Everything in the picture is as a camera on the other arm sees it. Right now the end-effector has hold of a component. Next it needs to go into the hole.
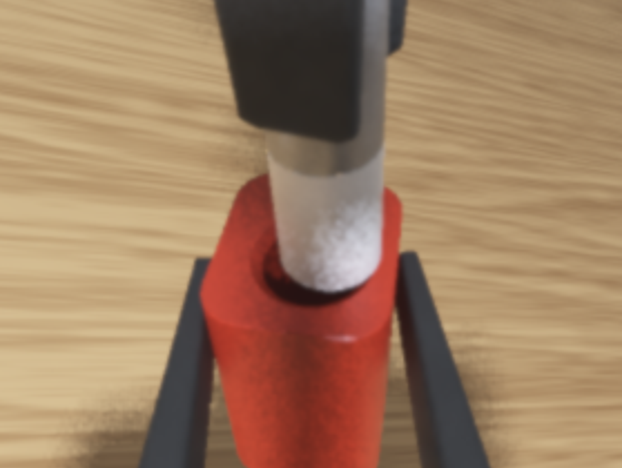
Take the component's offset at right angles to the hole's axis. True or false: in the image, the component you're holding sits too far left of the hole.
False

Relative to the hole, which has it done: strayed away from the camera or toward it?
away

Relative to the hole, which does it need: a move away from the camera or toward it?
toward

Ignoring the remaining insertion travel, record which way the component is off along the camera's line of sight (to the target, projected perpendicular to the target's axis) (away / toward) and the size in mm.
Away, 1.1 mm
